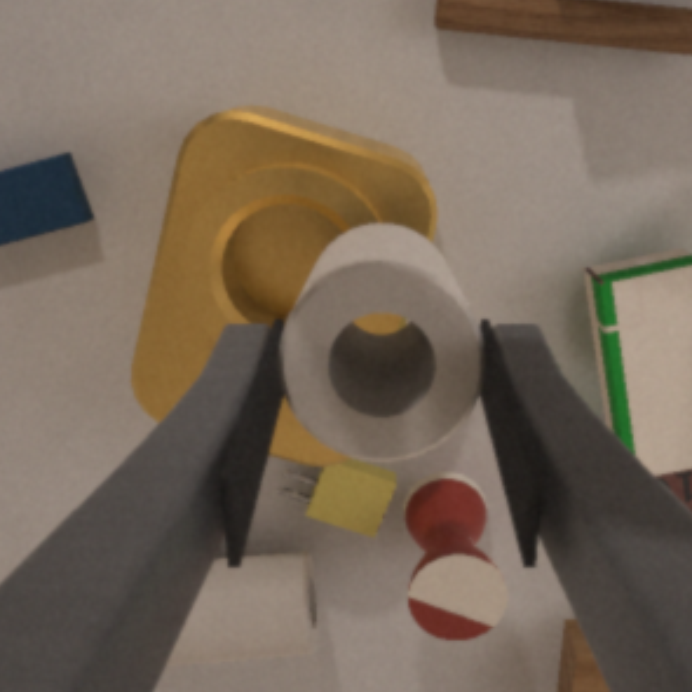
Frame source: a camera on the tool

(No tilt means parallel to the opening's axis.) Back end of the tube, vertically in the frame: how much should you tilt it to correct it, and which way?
4°, down
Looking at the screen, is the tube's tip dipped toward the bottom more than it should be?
Yes
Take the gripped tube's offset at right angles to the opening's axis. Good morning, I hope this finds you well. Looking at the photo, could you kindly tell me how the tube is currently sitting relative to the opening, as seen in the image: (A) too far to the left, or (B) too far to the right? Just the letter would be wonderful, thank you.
B
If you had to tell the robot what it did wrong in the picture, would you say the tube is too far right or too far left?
I'd say it's too far right.
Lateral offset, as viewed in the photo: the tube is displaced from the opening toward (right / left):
Right
